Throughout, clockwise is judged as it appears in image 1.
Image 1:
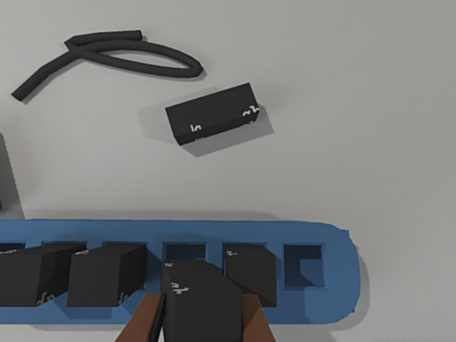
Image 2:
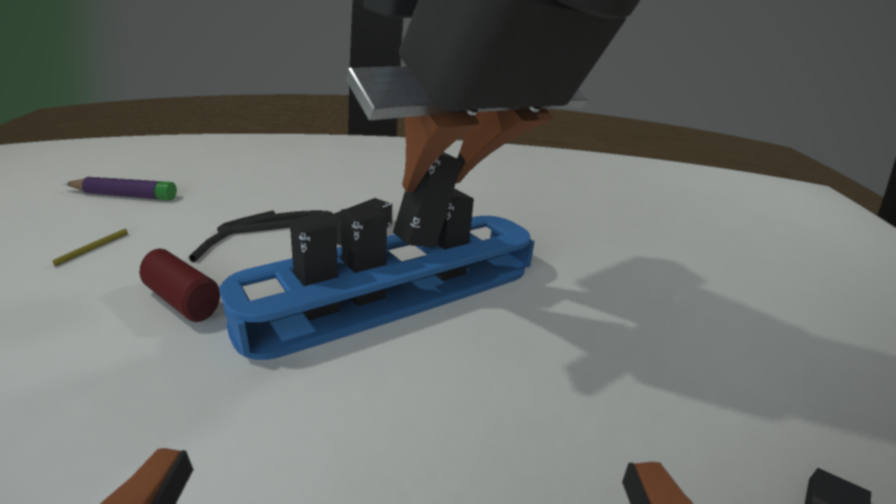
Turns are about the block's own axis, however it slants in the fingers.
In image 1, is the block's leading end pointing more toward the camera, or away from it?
Away

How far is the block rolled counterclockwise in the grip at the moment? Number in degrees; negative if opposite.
-2.4
